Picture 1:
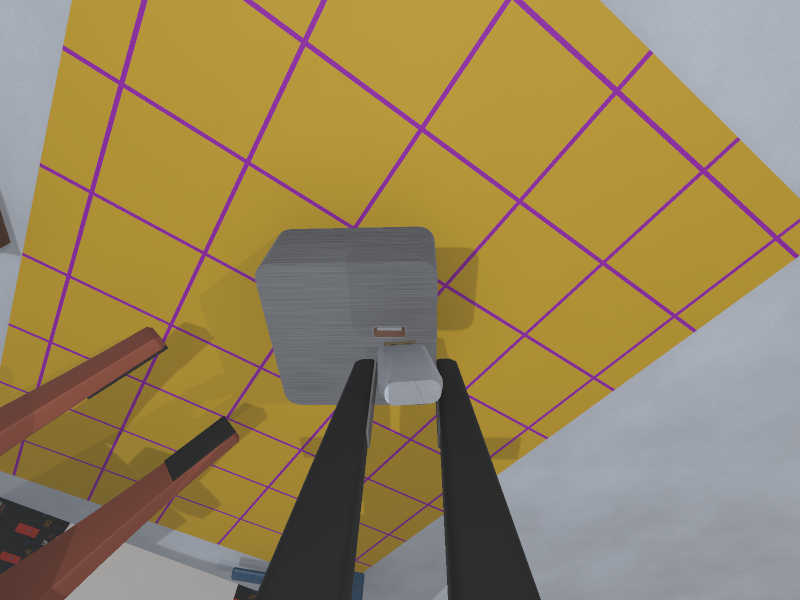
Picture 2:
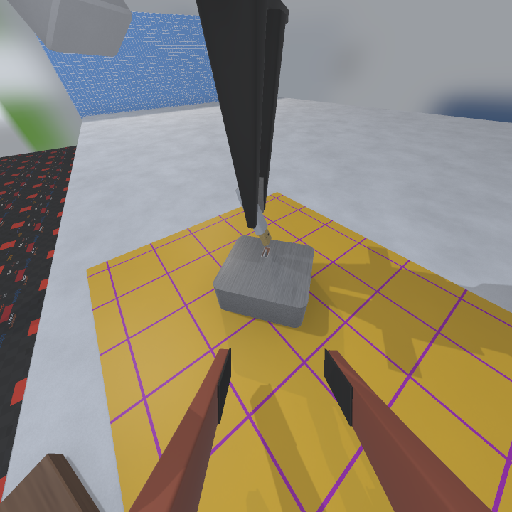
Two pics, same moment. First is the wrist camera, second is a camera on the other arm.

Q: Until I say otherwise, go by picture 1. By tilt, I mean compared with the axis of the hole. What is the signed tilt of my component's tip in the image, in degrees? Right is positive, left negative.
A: -3.9°
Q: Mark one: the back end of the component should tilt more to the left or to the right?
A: left
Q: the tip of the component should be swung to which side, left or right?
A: right
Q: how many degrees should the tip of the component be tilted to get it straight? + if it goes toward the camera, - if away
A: +26.7°
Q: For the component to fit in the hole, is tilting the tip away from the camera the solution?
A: No
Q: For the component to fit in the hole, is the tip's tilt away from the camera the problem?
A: Yes
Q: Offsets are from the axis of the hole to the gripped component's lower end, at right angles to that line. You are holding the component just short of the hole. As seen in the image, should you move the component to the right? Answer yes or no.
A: No
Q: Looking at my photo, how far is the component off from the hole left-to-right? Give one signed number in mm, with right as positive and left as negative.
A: +4 mm
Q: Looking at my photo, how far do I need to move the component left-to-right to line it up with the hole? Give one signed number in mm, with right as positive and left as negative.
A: -4 mm
